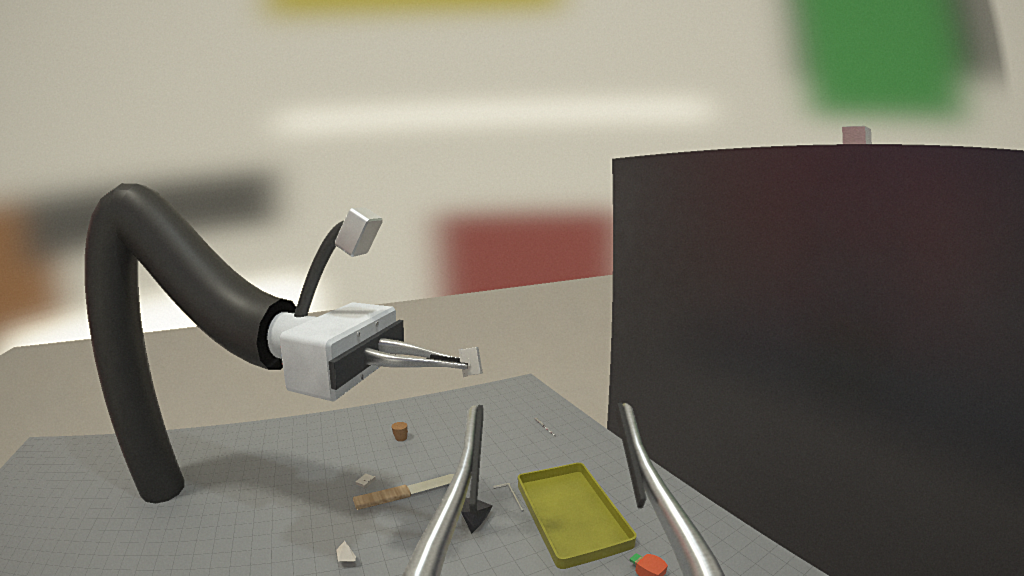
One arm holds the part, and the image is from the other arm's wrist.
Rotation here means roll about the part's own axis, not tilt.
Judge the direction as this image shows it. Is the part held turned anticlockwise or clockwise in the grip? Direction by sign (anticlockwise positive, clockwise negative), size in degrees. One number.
-17
